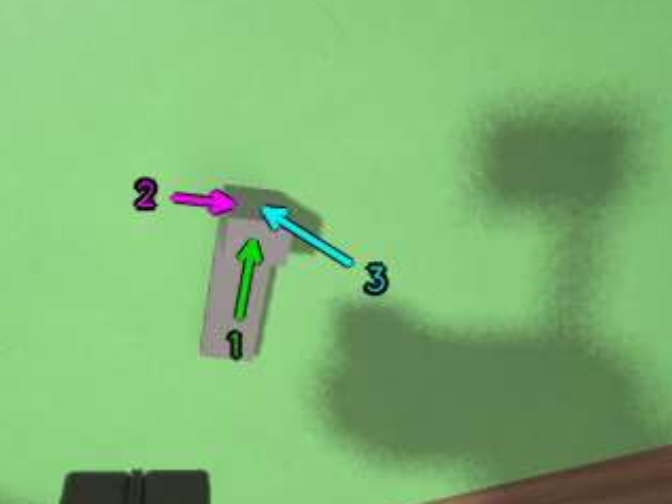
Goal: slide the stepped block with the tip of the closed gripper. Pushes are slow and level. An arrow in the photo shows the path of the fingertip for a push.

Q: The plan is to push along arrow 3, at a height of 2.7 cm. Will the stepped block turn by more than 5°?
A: Yes.
